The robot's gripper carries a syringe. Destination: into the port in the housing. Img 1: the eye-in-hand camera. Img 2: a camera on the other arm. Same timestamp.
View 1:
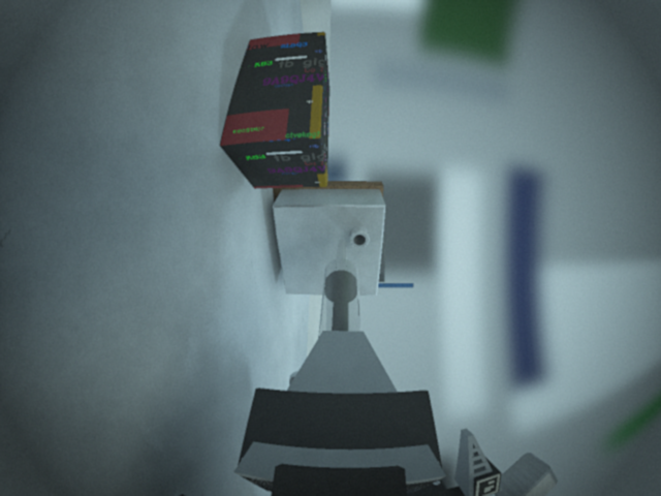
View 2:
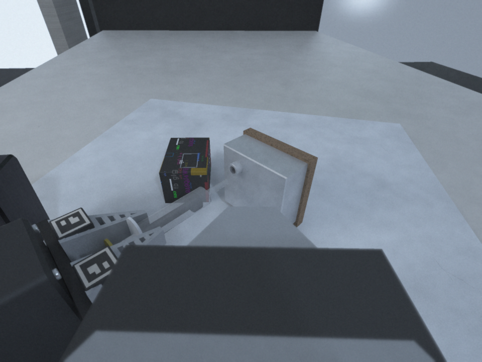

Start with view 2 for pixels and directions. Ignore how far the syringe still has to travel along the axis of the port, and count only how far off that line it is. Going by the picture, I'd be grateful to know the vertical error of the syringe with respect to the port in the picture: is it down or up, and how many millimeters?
Down, 5.4 mm

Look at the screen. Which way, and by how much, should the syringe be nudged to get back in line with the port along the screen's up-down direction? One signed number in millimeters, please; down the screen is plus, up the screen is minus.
-5.4 mm

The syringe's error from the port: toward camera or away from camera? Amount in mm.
Away from camera, 7.3 mm.

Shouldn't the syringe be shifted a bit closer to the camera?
Yes
